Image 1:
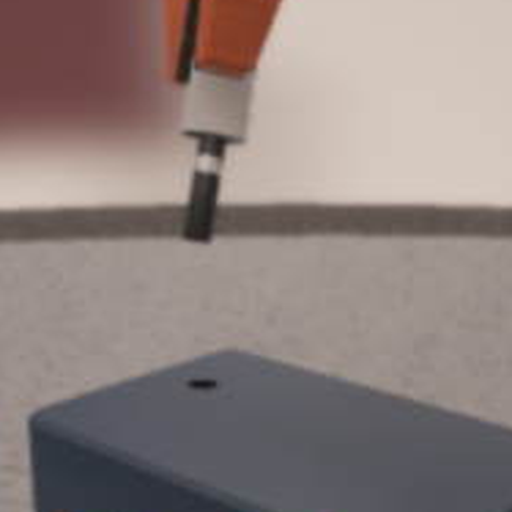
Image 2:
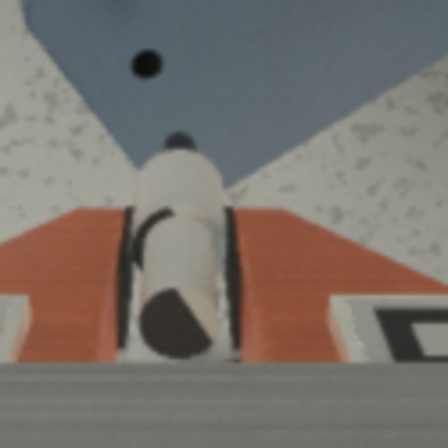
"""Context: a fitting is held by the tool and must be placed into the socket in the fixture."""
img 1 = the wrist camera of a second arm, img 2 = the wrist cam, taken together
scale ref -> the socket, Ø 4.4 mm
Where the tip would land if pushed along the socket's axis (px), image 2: (149, 71)

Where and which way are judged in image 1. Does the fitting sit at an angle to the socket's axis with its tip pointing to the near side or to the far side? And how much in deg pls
Near side, 14.4°

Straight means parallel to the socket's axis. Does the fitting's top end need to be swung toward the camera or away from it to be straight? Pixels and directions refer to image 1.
The top end needs to be swung toward the camera.
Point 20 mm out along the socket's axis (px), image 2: (176, 139)
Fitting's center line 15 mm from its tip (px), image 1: (214, 131)
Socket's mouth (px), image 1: (202, 384)
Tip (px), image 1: (196, 241)
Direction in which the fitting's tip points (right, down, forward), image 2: [0.00, -0.30, 0.95]

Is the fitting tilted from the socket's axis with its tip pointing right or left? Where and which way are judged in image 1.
Left

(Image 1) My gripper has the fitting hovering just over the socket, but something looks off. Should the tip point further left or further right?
Further right.
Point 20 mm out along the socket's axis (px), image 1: (203, 242)

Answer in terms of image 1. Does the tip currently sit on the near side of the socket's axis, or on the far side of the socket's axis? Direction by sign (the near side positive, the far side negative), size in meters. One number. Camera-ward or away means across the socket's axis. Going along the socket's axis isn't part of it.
+0.0005
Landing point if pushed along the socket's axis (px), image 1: (196, 385)
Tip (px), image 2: (179, 147)
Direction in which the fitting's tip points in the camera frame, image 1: [-0.16, 0.98, 0.14]
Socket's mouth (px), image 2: (147, 64)

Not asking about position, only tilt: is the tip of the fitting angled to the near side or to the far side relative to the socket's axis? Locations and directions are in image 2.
Far side
